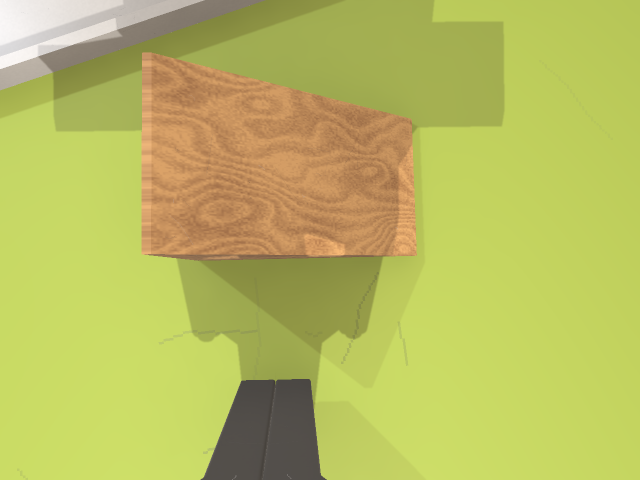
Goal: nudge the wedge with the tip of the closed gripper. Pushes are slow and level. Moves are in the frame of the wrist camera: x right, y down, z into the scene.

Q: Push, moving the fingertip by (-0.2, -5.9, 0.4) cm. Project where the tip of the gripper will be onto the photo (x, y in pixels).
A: (270, 211)

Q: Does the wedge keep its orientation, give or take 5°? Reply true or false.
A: true
